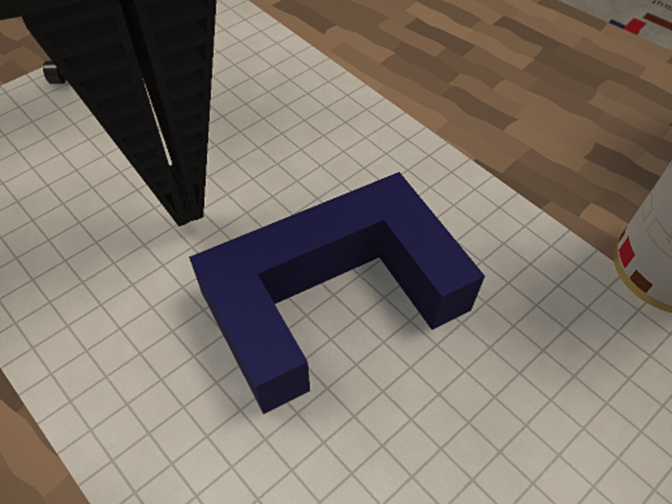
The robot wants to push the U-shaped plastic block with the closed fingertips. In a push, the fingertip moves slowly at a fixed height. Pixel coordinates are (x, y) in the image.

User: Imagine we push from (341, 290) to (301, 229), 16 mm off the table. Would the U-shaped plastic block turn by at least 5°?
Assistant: No.
